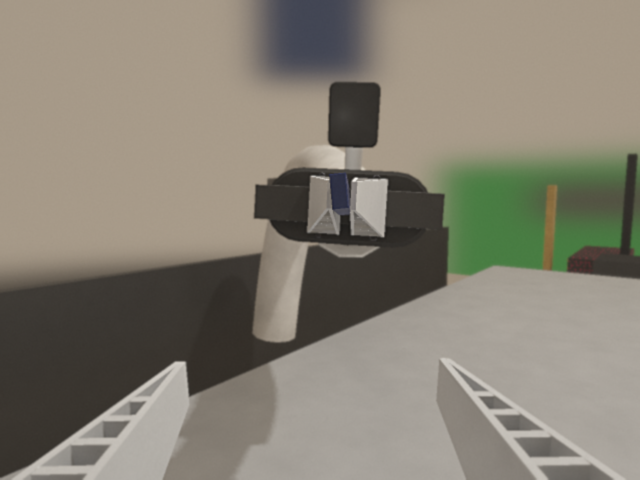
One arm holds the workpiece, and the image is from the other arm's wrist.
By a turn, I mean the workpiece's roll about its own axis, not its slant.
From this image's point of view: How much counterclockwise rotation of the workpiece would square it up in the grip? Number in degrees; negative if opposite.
-8.7
